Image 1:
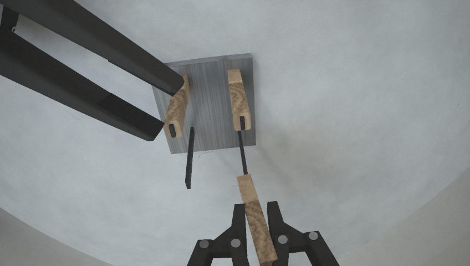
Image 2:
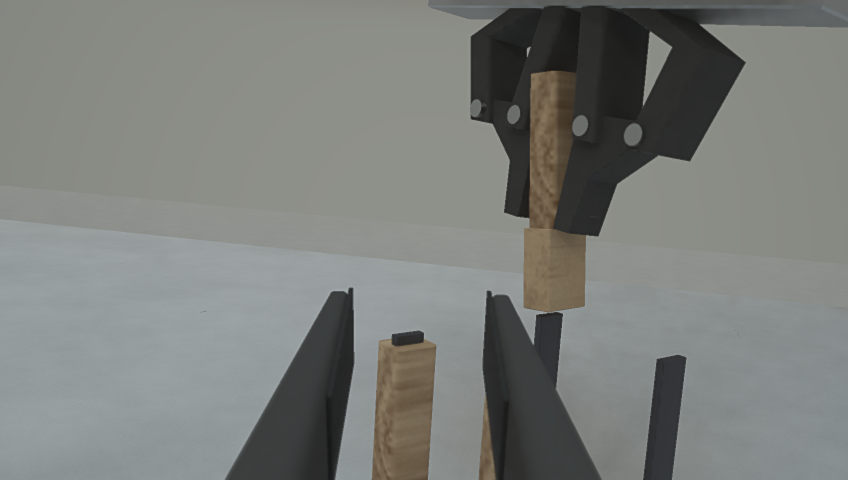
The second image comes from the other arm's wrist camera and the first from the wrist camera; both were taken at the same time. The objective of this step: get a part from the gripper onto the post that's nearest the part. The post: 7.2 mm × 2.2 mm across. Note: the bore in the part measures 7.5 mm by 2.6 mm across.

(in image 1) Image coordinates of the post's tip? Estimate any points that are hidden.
(246, 179)

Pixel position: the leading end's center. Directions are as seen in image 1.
(244, 182)

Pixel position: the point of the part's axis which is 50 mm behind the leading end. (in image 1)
(266, 256)

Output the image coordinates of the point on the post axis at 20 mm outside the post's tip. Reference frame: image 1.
(250, 205)

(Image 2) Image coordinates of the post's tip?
(549, 314)

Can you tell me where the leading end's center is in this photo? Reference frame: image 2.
(554, 307)

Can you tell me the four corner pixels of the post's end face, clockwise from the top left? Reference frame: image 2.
(535, 314), (557, 311), (563, 314), (541, 317)

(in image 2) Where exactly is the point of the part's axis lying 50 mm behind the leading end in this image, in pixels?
(556, 96)

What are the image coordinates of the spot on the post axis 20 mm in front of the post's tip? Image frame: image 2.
(556, 232)

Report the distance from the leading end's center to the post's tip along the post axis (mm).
2.1 mm

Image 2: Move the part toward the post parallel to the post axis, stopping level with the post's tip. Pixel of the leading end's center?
(553, 315)

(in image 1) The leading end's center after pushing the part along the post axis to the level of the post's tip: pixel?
(244, 179)

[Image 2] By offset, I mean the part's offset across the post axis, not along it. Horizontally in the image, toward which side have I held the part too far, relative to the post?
The right.

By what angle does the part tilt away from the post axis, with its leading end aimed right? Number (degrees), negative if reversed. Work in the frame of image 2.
+4

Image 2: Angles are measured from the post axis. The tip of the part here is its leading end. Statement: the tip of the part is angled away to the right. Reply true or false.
true

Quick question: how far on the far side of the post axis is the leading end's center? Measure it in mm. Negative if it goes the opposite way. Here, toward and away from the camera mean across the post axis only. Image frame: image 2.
-1.0

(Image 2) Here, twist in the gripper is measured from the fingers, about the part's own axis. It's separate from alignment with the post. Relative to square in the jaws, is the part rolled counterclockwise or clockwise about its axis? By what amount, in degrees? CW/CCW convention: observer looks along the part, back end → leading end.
counterclockwise, 5 degrees

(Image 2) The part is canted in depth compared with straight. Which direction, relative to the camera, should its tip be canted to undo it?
Away from the camera

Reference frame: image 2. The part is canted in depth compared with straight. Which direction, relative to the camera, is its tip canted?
Toward the camera
